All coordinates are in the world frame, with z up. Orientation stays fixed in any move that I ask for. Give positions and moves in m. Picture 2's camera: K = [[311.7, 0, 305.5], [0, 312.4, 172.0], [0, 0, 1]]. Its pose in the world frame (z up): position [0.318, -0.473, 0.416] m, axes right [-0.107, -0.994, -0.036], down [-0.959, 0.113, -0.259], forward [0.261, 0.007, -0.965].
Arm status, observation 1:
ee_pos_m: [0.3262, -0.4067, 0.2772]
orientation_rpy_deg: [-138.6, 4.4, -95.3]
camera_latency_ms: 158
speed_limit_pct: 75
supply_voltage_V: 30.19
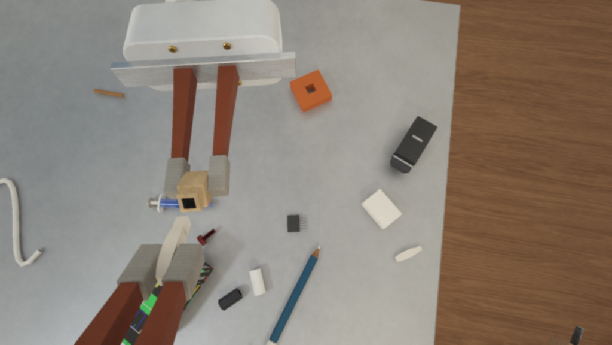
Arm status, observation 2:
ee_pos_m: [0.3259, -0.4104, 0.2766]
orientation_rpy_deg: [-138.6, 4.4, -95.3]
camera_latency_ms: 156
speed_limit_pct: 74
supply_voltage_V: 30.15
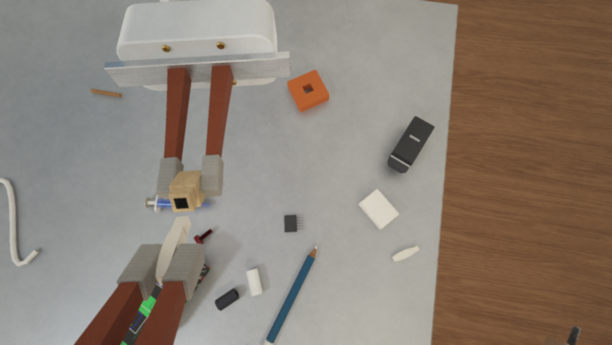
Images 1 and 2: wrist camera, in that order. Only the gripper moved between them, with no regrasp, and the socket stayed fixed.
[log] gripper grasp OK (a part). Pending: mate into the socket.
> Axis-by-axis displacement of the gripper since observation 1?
[-0.0003, -0.0037, -0.0006]
